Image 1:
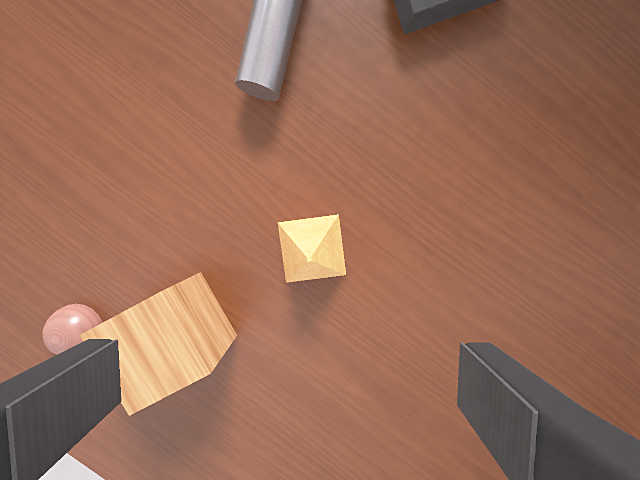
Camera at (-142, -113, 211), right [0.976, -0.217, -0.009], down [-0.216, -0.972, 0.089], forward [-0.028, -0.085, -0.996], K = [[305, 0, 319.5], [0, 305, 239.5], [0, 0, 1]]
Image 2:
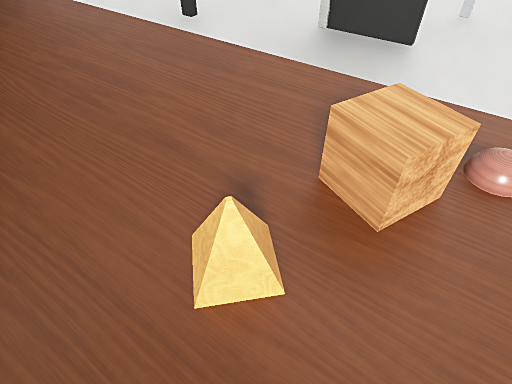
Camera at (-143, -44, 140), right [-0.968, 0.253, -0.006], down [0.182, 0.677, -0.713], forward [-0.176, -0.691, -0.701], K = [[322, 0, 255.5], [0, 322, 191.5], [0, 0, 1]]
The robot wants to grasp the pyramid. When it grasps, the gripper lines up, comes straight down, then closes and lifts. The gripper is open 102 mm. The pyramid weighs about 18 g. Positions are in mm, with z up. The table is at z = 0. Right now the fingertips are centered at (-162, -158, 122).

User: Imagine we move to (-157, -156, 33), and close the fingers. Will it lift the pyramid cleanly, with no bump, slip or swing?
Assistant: No

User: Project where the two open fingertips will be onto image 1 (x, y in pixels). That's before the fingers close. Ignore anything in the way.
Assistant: (227, 289) and (400, 290)

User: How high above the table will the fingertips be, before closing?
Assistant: 33 mm

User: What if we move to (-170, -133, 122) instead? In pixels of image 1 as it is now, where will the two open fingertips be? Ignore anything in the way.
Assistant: (73, 299) and (417, 302)

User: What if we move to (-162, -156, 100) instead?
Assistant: (158, 335) and (430, 338)

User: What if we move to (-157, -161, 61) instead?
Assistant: (212, 312) and (415, 314)

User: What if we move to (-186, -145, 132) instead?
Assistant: (0, 363) and (377, 367)

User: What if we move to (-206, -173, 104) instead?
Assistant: (53, 405) and (327, 408)
